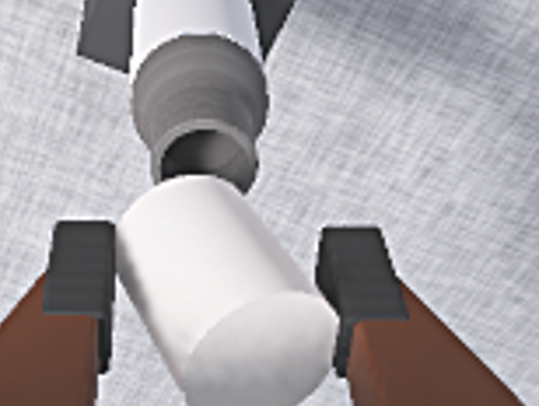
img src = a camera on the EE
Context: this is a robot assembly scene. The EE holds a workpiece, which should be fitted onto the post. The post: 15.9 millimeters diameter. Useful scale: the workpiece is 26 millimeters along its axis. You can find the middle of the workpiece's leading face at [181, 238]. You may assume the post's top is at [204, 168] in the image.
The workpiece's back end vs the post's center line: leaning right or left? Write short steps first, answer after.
Leading end at [181, 238]
20 mm back along its center line: [242, 330]
If it were straight, that would be at [184, 334]
The difference has a component of 58.1 px right
At about 8.46 px/mm, that's 58.1 / 8.46 = 6.9 mm
Its back end leans asin(6.9 / 20) = 20° that way, so its leading end points left
=> Right
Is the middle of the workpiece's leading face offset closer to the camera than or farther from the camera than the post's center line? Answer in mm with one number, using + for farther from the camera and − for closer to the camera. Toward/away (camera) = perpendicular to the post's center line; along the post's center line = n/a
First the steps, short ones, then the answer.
Leading end at [181, 238], post at [204, 168]
Gap along the axis ≈ 15.2 mm
Pushed straight on, it lands at [179, 179]
Its miss has a component of 9.8 px farther from the camera
Scale that way ≈ 5.88 px/mm
Offset = 9.8 / 5.88 = 1.7 mm
=> 1.7
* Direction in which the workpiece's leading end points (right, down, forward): [-0.35, -0.56, 0.75]
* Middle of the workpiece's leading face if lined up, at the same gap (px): [208, 226]
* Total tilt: 20 degrees
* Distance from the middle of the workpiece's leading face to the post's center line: 4.0 mm
